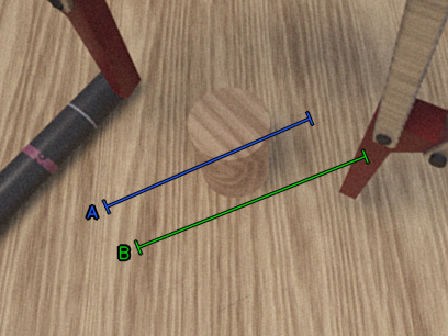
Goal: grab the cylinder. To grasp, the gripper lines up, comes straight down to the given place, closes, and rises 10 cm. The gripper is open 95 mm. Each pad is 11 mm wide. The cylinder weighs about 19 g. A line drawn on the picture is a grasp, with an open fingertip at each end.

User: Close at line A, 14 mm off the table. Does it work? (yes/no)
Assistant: yes
